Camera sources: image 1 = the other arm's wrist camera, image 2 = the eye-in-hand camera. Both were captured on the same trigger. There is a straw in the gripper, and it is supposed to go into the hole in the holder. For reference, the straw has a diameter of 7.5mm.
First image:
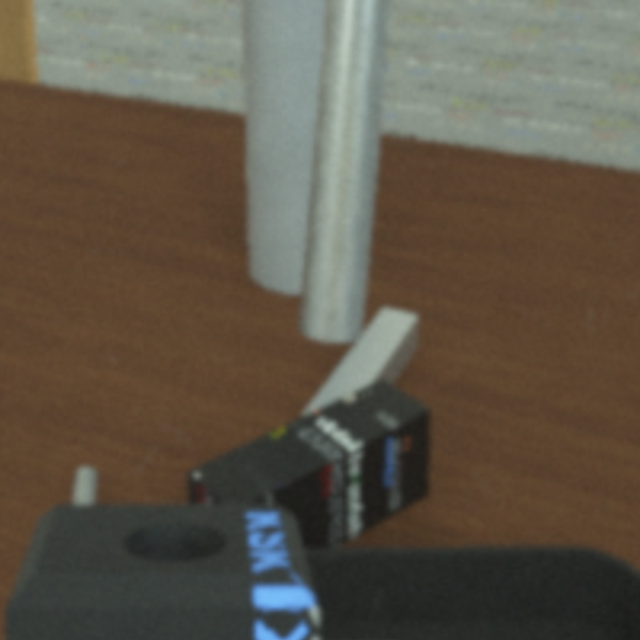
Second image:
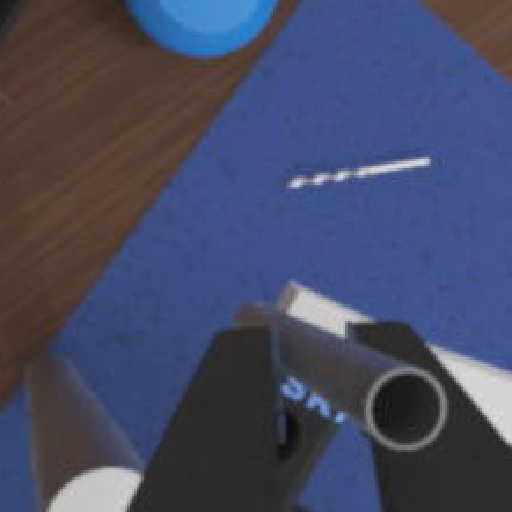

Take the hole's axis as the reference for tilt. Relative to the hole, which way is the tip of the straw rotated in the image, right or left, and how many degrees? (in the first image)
Left, 5 degrees
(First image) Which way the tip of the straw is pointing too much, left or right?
It points too much to the left.
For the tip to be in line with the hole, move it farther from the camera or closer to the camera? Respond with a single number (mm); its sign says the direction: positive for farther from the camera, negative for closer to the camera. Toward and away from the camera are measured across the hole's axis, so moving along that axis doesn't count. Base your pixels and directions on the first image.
-14.3
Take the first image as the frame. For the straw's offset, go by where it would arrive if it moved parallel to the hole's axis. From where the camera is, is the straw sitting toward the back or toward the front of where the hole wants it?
back
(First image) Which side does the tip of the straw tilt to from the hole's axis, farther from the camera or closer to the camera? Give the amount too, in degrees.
7° farther
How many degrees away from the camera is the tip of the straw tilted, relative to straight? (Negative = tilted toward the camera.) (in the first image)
7°
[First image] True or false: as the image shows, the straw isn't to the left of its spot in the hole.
True
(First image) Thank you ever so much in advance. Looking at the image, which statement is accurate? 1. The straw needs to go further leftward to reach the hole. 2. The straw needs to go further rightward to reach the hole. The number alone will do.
1
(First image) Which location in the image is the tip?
(330, 331)
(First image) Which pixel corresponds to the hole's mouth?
(174, 541)
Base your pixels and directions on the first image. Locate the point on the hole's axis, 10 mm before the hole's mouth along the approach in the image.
(174, 444)
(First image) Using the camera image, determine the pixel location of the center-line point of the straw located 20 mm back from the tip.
(345, 163)
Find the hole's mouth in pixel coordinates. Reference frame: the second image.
(270, 434)
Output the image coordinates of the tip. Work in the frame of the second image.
(255, 324)
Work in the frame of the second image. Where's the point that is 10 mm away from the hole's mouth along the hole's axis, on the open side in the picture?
(271, 445)
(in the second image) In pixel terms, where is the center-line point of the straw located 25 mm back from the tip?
(281, 338)
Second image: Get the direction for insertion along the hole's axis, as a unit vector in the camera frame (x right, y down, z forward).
[-0.07, -0.04, 1.00]
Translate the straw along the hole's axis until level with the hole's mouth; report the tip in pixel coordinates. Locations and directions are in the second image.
(255, 314)
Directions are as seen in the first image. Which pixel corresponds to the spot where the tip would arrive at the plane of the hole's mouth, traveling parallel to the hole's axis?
(331, 499)
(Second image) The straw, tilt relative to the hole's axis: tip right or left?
left
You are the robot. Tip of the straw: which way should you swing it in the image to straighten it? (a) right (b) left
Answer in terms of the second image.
a
